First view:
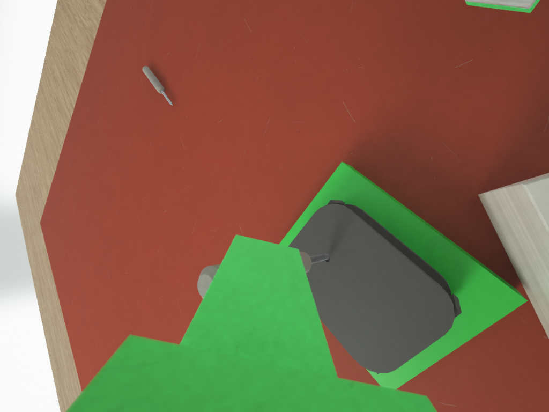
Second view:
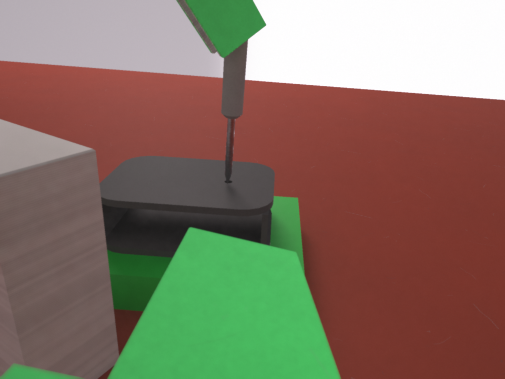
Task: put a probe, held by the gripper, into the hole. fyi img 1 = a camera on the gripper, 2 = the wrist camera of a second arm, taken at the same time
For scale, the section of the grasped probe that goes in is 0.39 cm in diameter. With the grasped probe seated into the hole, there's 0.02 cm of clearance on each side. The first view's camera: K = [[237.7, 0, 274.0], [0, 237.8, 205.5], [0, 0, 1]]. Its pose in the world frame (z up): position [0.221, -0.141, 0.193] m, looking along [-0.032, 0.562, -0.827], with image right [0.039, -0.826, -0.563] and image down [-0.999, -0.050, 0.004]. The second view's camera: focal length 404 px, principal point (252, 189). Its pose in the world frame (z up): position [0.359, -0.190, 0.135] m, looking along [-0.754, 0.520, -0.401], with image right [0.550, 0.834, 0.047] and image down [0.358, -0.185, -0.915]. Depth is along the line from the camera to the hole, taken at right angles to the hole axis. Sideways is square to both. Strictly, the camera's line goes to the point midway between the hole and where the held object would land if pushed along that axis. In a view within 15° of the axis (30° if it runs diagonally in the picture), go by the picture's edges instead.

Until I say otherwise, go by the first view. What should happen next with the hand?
Tilt the probe's tail end 4° toward the bottom of the picture and 4° further from the camera, pivoting on its tip. Move the probe 0.8 mm toward the bottom of the picture and 2.7 mm further from the camera. Then slide it straight in.
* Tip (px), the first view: (329, 255)
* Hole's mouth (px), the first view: (326, 258)
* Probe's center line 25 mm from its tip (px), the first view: (313, 259)
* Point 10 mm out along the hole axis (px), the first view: (320, 261)
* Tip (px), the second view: (227, 183)
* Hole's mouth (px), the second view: (228, 181)
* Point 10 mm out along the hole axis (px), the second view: (228, 164)
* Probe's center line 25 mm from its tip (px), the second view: (230, 140)
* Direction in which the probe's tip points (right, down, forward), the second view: [-0.08, 0.87, 0.48]
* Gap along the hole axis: 0.2 mm
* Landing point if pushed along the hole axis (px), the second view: (227, 183)
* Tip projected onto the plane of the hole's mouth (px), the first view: (329, 255)
